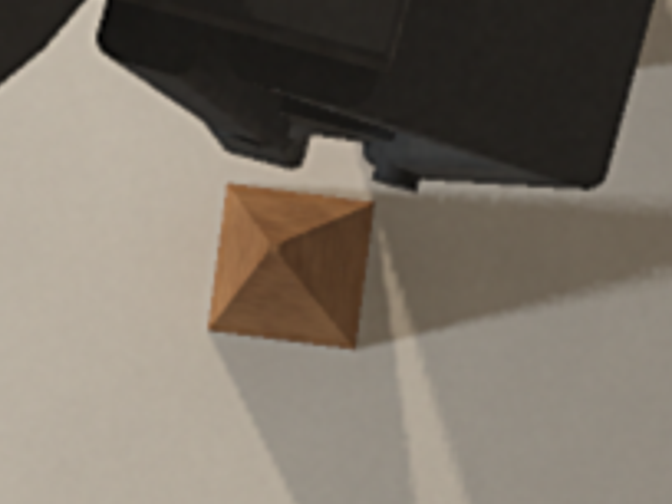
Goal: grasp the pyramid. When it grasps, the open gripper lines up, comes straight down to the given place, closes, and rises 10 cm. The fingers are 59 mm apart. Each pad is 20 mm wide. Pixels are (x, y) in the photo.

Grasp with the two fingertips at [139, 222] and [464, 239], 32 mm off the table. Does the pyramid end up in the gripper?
Yes.
